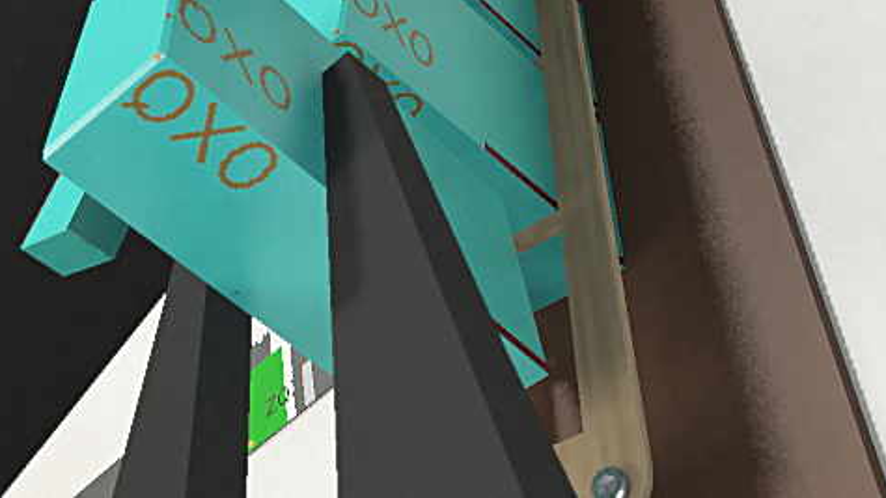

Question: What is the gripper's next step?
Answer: Swing the gripped workpiece's tail end 2.2° toward the bottom of the picture, pivoting on its tip. Turn it 9.9° clockwise, as seen from its tail end. Move the gripped workpiece 1.7 mm away from the viewer. Then push it straight in.

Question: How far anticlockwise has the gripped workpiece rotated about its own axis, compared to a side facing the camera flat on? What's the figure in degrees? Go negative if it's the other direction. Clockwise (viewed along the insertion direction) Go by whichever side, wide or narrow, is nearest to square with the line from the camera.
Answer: -28.5

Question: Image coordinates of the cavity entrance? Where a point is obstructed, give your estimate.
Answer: [512, 346]

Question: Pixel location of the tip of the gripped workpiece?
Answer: [470, 314]

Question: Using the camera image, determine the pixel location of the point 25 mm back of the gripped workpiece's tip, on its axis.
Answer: [367, 229]

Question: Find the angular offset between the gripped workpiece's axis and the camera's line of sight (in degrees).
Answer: 51.5

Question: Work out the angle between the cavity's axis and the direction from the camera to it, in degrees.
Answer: 50.1

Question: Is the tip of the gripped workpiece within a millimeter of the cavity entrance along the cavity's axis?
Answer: no

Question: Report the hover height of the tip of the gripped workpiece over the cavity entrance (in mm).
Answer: 12.0

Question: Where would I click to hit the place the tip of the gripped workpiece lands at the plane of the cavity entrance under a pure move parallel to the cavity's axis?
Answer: [518, 351]

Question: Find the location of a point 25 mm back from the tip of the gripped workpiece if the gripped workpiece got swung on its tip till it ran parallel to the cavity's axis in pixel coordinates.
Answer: [362, 233]
